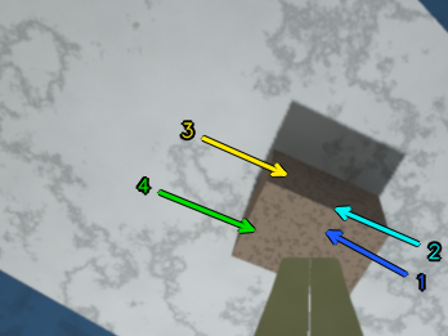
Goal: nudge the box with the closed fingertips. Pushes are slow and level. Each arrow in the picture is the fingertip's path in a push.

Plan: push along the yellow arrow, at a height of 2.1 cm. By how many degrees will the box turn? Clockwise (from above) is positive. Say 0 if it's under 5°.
15
